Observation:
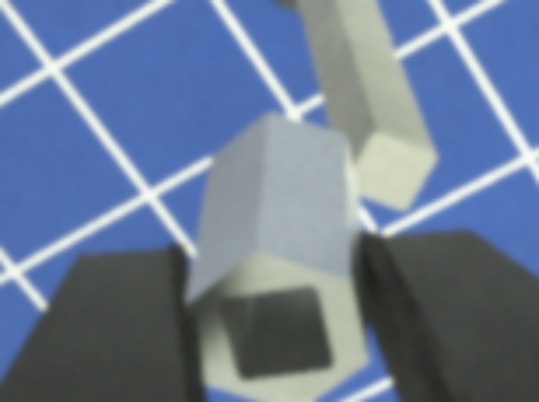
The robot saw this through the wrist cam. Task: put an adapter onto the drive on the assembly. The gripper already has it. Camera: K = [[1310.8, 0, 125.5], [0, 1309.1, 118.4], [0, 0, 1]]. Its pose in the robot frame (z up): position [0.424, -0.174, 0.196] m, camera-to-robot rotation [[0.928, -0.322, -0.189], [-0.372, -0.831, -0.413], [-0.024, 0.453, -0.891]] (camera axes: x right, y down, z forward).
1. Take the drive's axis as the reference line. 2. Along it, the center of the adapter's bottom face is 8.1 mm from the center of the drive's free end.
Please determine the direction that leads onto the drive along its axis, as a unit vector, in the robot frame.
[0.00, 0.00, -1.00]
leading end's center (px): (285, 179)
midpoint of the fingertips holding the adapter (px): (272, 269)
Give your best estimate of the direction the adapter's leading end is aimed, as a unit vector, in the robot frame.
[0.09, -0.09, -0.99]
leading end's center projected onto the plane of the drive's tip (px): (278, 133)
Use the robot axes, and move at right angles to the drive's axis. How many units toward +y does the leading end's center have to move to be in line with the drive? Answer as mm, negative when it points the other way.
-7.3
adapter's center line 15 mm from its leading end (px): (280, 272)
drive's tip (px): (390, 172)
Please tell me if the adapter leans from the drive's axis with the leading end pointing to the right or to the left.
right
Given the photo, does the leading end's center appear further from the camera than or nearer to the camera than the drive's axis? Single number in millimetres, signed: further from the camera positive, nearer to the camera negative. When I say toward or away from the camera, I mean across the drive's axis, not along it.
-6.5
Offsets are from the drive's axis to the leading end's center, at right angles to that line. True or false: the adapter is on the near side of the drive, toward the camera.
True
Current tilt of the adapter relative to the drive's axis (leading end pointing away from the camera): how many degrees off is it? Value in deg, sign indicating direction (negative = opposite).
+4
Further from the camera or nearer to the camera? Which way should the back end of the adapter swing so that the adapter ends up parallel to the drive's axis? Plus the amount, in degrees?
4° further
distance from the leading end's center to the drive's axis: 10.9 mm
